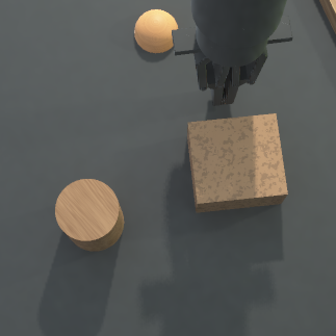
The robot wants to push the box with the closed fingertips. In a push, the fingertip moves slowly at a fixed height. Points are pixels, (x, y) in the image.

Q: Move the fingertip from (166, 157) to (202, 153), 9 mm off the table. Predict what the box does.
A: It slides, and turns clockwise by about 5° (seen from above).
